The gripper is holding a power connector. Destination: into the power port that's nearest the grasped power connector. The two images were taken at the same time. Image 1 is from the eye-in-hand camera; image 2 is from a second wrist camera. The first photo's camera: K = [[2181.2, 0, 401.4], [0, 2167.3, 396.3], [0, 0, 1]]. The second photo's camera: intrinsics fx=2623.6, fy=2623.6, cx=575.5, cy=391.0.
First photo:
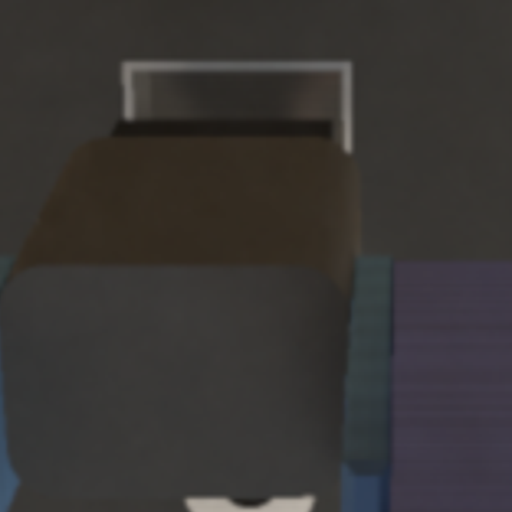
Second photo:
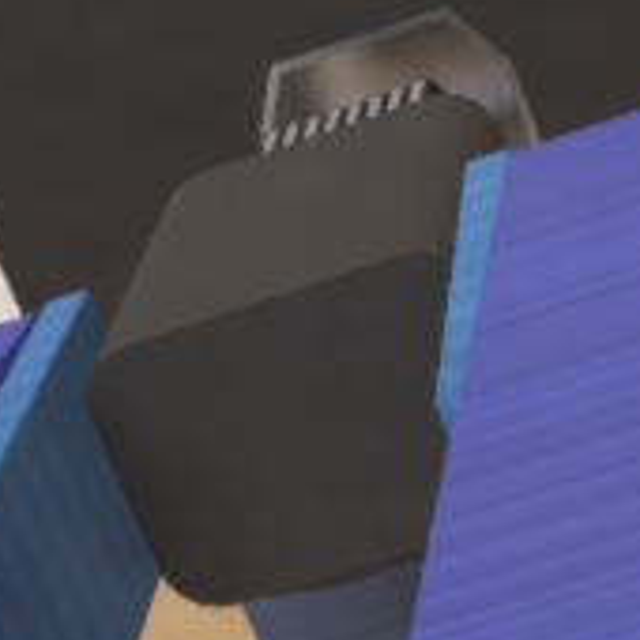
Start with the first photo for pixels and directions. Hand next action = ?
It's lined up and straight, so slide it straight in.
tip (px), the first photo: [228, 184]
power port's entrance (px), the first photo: [239, 138]
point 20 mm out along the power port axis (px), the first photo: [214, 235]
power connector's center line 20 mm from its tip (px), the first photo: [198, 297]
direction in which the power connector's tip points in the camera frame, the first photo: [0.00, -0.37, 0.93]
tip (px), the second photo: [376, 181]
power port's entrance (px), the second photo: [391, 123]
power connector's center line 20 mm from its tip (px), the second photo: [342, 324]
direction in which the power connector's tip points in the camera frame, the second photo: [0.00, -0.37, 0.93]
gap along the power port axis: 10.2 mm
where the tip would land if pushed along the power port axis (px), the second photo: [390, 123]
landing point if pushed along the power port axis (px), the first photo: [239, 139]
